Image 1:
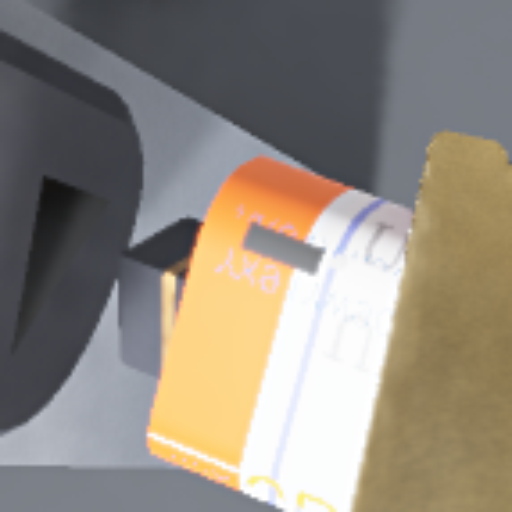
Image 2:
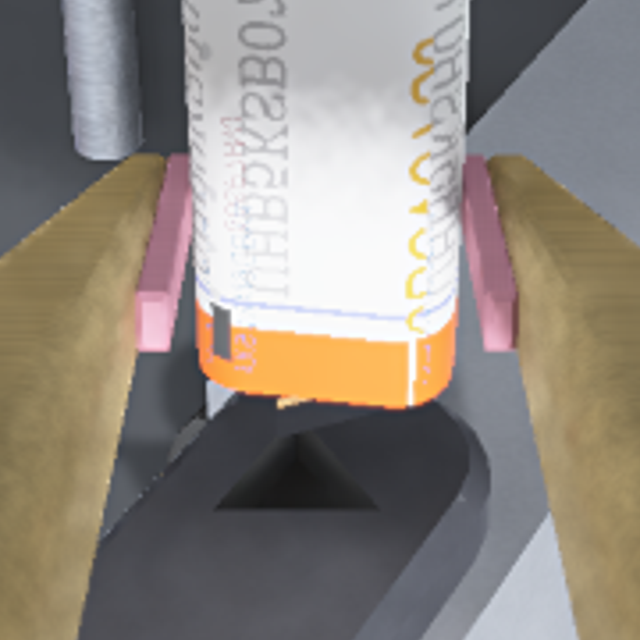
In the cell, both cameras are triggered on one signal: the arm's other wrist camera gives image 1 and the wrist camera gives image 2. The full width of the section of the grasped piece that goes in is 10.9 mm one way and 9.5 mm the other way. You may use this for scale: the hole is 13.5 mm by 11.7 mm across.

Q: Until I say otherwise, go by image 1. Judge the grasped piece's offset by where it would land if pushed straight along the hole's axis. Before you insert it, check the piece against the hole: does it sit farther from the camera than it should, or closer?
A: Farther

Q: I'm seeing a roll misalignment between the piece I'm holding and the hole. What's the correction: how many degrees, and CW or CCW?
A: 21° CW

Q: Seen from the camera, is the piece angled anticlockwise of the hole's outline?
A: Yes

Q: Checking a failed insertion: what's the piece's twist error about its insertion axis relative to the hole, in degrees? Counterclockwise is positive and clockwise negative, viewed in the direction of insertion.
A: 21°
